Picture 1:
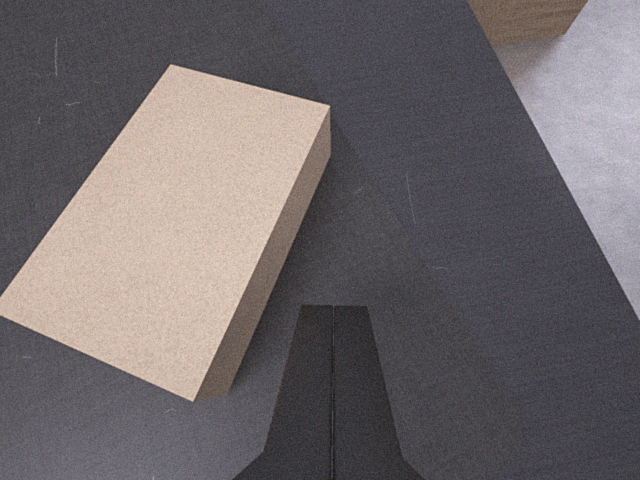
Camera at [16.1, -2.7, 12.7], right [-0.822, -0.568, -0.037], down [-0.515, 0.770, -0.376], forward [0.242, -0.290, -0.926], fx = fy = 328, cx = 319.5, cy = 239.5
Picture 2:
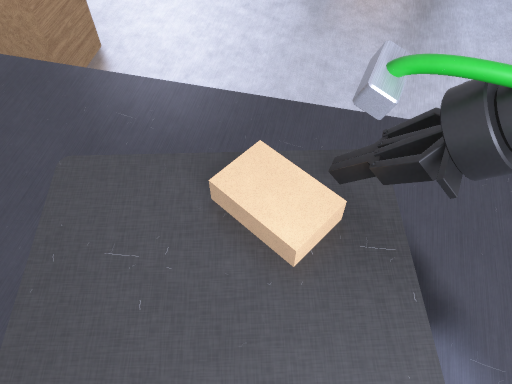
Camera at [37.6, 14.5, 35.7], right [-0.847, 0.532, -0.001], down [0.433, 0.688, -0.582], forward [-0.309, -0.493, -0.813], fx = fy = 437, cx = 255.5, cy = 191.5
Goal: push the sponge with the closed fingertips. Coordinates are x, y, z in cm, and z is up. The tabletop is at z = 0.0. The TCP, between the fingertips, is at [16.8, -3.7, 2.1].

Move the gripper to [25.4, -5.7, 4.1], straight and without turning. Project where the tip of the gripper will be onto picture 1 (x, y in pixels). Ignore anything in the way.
[150, 124]

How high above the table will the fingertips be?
4.1 cm

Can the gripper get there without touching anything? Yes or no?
No

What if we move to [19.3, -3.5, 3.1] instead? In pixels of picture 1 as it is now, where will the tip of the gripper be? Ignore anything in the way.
[257, 286]
